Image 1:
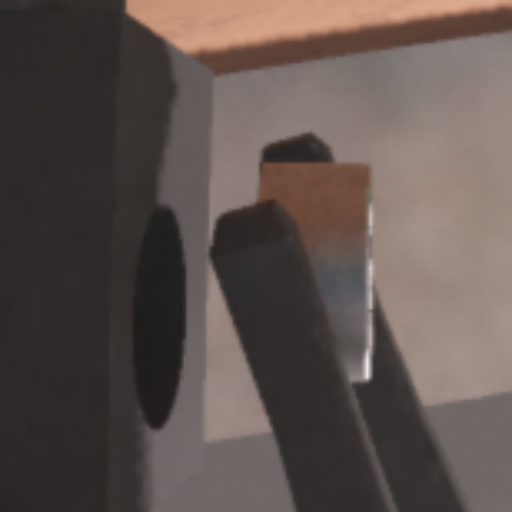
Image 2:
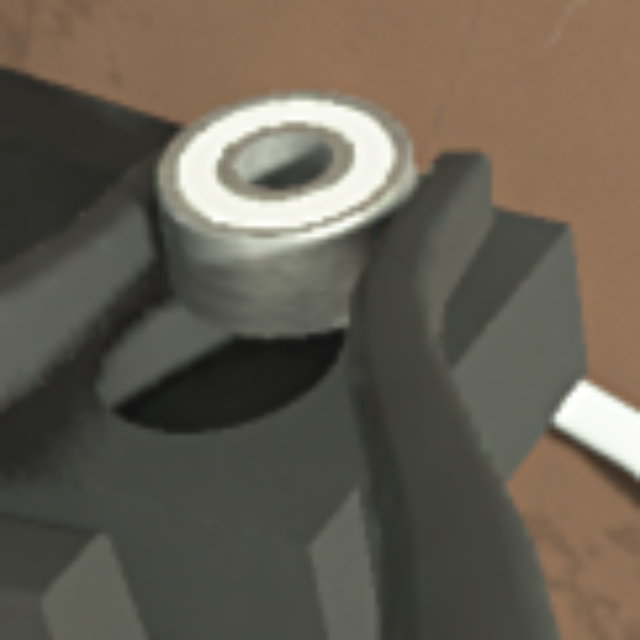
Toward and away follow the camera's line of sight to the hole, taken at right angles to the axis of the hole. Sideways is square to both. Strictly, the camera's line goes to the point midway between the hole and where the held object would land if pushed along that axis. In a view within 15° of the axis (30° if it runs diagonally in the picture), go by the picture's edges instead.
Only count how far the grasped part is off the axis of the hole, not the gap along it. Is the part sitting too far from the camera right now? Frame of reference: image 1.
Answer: Yes
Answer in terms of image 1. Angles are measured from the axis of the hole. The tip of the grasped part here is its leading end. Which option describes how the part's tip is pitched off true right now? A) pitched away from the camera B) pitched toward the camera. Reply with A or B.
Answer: B
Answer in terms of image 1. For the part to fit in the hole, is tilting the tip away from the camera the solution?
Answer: Yes
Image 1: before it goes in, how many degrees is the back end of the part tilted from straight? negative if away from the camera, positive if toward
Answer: -4.1°
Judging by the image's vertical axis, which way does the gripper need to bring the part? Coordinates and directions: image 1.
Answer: Down
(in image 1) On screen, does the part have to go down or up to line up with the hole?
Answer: Down
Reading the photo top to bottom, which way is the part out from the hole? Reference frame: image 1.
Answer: Toward the top
